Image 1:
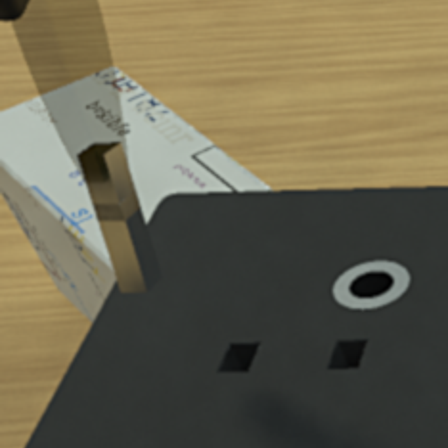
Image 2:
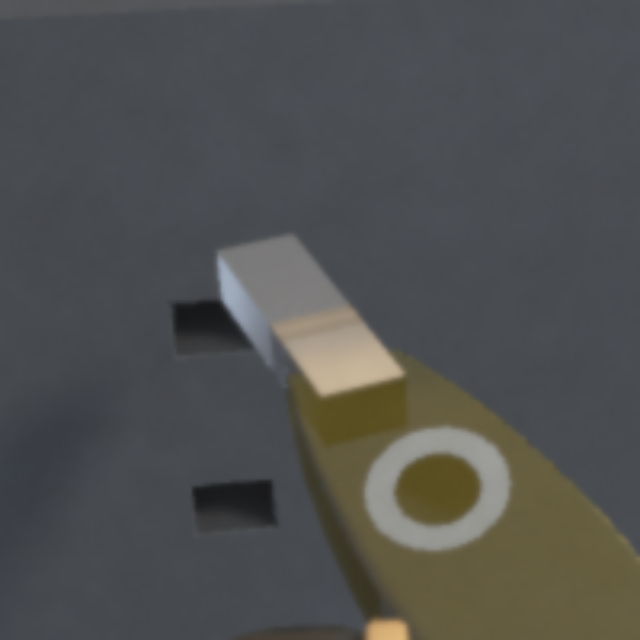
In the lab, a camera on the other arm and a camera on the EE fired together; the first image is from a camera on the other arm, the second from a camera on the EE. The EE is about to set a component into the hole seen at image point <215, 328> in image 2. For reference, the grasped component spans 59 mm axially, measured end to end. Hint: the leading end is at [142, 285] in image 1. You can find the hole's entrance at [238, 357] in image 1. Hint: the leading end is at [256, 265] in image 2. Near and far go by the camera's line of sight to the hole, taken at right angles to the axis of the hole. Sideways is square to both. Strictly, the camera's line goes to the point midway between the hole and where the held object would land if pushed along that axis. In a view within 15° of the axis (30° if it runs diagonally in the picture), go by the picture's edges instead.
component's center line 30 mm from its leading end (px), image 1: [63, 35]
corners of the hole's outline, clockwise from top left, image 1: [230, 343], [259, 343], [248, 370], [217, 371]
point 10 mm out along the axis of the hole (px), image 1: [208, 296]
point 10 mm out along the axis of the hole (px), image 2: [220, 409]
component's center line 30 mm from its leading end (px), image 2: [464, 543]
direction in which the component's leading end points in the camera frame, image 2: [-0.44, -0.53, 0.72]
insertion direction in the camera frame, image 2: [-0.18, -0.56, 0.81]
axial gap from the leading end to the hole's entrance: 9.6 mm
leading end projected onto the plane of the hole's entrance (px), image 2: [248, 193]
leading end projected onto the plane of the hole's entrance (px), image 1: [173, 344]

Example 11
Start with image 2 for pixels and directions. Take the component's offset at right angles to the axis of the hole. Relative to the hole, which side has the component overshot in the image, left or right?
Right

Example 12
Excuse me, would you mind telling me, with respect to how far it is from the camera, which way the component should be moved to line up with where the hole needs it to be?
Farther from the camera

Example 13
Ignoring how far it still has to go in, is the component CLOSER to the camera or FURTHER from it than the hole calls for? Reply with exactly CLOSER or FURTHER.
CLOSER

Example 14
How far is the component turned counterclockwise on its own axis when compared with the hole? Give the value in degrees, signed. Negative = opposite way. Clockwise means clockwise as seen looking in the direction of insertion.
+1

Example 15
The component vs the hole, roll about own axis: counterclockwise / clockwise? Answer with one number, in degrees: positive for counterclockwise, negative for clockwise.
+1

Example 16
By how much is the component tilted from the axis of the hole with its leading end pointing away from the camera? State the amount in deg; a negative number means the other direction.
-1

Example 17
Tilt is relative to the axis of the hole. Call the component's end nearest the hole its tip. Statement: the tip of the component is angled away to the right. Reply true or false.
false

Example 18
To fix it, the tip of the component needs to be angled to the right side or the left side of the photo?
It needs to be angled to the right side.

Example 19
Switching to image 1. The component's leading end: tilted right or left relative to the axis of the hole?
left

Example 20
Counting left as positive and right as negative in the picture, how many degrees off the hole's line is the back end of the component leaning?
-9°
